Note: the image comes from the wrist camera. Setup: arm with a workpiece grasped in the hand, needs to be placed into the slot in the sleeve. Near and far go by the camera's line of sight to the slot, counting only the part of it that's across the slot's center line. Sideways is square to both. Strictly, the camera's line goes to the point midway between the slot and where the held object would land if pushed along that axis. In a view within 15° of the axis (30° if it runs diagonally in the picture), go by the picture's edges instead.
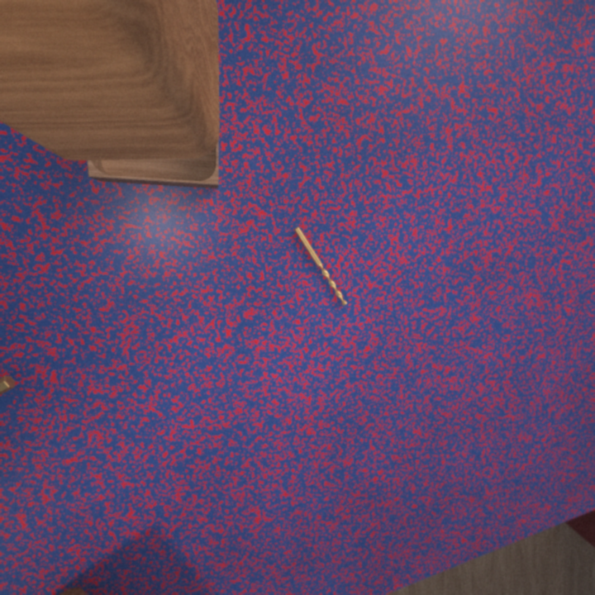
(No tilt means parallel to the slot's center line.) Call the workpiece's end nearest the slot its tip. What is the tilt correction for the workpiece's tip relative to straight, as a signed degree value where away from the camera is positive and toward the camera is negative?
+18°
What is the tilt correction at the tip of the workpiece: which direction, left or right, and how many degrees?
Left, 8°
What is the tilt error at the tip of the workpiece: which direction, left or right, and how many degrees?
Right, 8°
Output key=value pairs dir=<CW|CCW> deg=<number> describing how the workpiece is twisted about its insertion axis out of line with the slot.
dir=CCW deg=2
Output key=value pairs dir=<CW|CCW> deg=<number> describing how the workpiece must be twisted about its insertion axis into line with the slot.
dir=CW deg=2
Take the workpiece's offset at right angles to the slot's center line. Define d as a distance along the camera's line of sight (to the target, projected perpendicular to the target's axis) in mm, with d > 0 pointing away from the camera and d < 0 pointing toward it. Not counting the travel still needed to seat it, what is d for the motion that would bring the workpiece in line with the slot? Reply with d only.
2
